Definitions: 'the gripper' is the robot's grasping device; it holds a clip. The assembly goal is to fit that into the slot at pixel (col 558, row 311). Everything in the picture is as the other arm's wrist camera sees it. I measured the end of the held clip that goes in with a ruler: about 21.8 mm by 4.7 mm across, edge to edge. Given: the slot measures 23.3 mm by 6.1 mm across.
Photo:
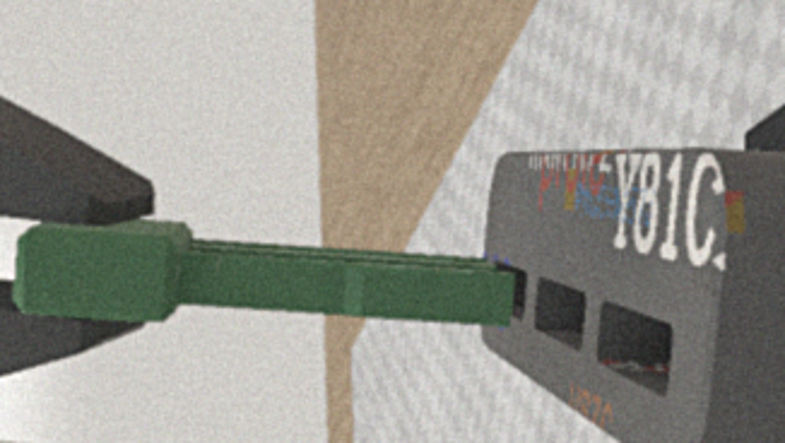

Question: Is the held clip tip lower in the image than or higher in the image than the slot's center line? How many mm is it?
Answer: 1.7 mm higher

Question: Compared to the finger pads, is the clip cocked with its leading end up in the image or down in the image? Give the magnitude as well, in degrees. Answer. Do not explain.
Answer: 0°

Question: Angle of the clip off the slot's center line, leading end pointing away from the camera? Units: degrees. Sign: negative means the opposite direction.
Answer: -2

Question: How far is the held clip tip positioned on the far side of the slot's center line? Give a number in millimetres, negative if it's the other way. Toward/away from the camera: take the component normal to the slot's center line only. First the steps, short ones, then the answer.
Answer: Leading end at (496, 290), slot at (558, 311)
Gap along the axis ≈ 11.0 mm
Pushed straight in, it lands at (613, 298)
Its miss has a component of 54.1 px towards the camera
Scale that way ≈ 2.49 px/mm
Offset = 54.1 / 2.49 = 21.7 mm
Answer: -21.7

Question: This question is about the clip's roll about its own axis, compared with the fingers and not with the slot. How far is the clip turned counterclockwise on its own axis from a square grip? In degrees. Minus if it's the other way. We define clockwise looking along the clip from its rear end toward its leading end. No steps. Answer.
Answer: 4
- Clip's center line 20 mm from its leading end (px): (281, 275)
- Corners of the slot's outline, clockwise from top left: (537, 275), (587, 293), (581, 353), (533, 327)
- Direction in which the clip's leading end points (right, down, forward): [1.00, 0.07, -0.04]
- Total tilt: 2°
